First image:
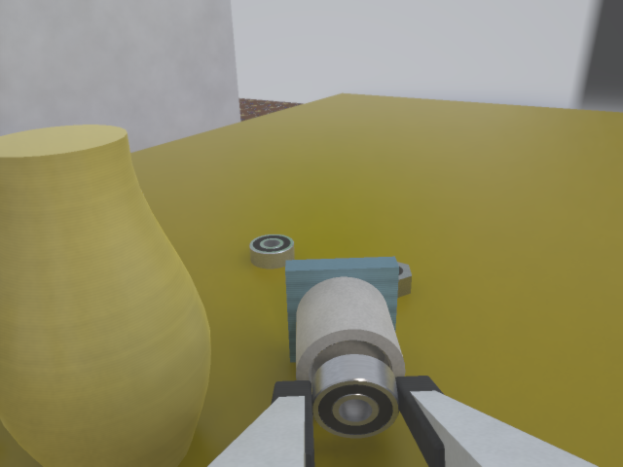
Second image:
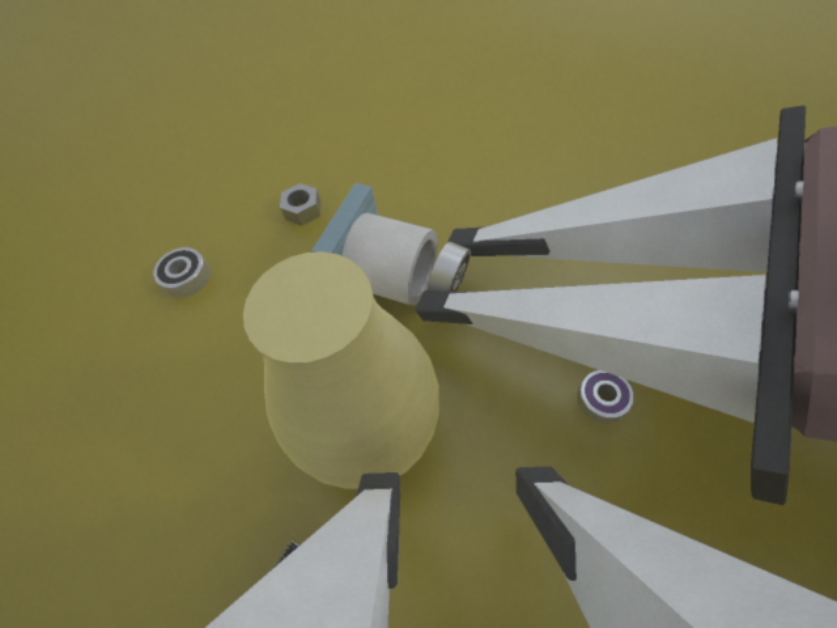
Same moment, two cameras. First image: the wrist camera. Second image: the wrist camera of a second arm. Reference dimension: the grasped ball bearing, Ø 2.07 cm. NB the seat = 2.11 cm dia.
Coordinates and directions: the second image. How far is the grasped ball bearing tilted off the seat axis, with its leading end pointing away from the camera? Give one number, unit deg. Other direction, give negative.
-3
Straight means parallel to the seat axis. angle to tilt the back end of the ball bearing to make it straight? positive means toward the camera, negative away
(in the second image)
+3°
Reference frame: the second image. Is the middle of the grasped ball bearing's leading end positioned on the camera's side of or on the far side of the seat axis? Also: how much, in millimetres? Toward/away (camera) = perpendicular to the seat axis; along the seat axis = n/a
2.0 mm to the camera's side
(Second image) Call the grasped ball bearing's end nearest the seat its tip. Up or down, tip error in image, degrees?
Up 6°
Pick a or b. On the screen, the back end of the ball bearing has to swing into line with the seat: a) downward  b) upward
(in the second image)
b
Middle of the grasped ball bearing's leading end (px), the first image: (354, 384)
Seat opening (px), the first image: (350, 374)
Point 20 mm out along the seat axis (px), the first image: (359, 435)
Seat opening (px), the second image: (423, 268)
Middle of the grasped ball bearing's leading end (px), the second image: (439, 268)
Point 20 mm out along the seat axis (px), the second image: (474, 282)
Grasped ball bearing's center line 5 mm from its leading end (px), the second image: (452, 273)
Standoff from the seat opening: 6.6 mm
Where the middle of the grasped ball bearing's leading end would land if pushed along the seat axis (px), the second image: (423, 263)
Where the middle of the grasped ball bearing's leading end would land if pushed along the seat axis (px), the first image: (351, 366)
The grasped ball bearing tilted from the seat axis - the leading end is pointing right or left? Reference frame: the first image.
Right
